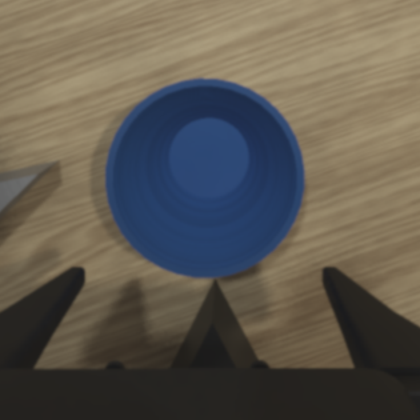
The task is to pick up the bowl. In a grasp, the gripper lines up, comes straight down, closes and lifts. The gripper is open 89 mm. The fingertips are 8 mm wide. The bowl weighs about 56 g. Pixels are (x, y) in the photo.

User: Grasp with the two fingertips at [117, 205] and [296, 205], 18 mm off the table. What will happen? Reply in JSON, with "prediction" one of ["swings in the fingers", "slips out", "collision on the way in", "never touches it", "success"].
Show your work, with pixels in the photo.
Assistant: Way in: clear.
The fingers overlap it by 21 mm from their tips.
Width at the pads: 80 mm
Once gripped, the pads press on it about 20° from head-on.
Weight: about 56 g
Center of mass: [207, 165], 20 mm horizontally from the middle of where it's gripped
The pads can hold that.
Answer: {"prediction": "success"}
